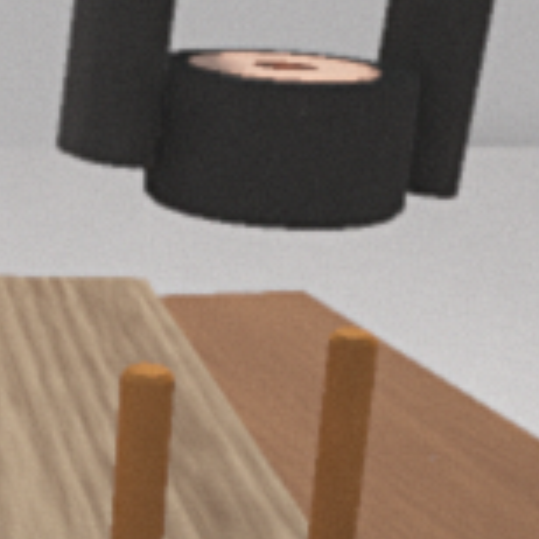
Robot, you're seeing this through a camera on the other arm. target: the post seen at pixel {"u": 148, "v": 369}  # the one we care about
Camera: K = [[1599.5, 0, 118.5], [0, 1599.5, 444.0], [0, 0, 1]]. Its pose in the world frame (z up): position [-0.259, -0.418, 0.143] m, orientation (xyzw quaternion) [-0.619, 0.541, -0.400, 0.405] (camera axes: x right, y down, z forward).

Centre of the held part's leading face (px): [272, 202]
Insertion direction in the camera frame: [-0.06, 0.93, 0.35]
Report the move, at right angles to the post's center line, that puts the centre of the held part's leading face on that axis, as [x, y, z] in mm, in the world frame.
[-6.2, 13.6, 0.0]
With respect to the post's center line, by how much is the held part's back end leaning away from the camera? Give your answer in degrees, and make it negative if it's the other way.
0
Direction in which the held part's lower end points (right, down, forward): [-0.06, 0.93, 0.35]
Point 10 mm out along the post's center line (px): [153, 291]
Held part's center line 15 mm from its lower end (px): [284, 78]
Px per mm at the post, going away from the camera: 2.5
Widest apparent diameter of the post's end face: 41 px
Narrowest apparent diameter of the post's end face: 12 px
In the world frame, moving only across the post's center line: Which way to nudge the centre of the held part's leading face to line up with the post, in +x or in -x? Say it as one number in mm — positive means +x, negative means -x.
-6.2
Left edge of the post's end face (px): [127, 367]
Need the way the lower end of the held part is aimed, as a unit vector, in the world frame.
[0.00, 0.00, -1.00]
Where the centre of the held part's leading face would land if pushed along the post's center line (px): [258, 363]
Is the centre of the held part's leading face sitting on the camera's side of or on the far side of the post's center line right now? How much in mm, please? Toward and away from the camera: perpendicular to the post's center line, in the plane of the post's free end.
Far side, 6.0 mm
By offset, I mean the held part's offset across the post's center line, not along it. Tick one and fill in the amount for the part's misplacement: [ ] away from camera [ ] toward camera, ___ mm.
Away from camera, 6.0 mm
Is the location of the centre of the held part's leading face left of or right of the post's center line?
Right
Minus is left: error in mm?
13.7 mm
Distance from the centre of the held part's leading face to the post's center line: 15.0 mm
